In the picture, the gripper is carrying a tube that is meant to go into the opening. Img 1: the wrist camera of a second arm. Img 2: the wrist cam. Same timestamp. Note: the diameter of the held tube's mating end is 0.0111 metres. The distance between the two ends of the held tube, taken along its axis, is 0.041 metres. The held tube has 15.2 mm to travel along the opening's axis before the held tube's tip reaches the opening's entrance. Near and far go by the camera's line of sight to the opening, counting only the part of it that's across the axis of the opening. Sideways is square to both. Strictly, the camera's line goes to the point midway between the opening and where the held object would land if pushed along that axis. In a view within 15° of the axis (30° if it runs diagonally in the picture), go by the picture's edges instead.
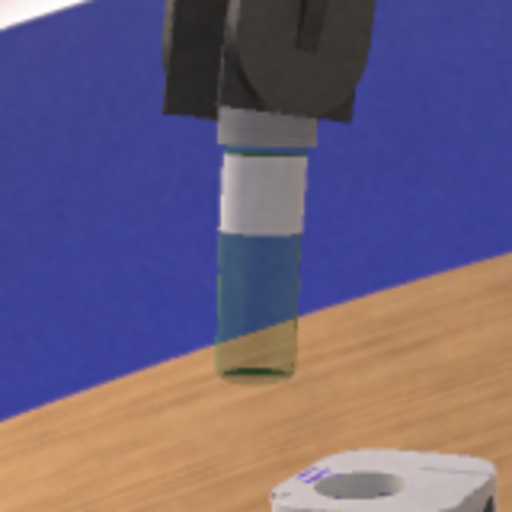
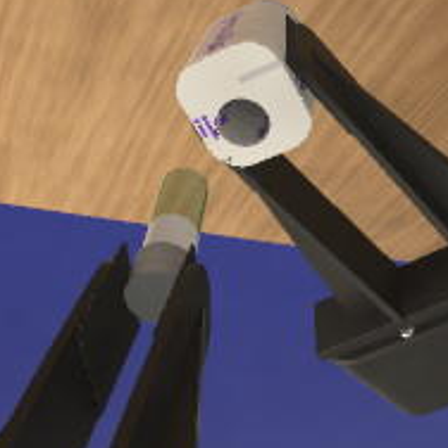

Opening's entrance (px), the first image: (361, 485)
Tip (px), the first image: (255, 376)
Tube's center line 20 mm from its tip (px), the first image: (260, 231)
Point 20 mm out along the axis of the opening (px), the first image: (357, 342)
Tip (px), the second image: (186, 186)
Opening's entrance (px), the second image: (243, 122)
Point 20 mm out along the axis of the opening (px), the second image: (227, 165)
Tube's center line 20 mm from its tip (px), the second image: (173, 235)
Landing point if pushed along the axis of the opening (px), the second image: (199, 153)
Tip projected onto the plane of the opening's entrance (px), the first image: (261, 482)
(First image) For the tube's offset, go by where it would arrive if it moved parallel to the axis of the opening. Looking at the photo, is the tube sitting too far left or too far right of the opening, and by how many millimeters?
Too far left, 14 mm
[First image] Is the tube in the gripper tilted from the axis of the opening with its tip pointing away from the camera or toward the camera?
Away
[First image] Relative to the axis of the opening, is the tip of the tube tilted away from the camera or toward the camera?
Away
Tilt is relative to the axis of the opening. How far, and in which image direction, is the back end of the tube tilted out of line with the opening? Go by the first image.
4° to the right
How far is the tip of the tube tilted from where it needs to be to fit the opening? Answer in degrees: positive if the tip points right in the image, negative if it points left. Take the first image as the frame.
-4°
